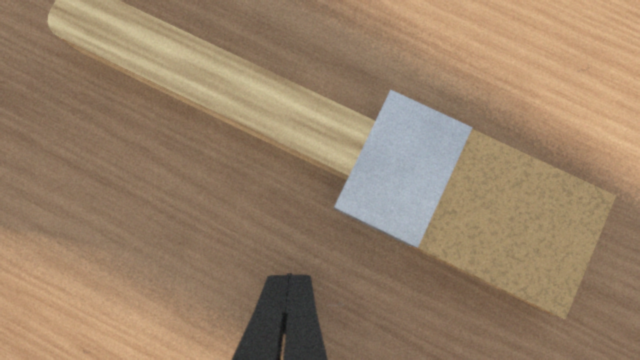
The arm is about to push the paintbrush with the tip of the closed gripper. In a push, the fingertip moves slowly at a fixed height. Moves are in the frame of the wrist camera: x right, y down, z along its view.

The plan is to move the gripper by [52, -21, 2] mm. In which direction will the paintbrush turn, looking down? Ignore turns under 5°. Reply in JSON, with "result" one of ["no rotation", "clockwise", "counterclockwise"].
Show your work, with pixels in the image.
The push goes from [290, 283] to [463, 211].
In the image, it goes mostly right.
The center of mass is at [354, 148].
The push's line passes below the center of mass.
Pushing right, below the center of mass, turns it counterclockwise.
Answer: {"result": "counterclockwise"}
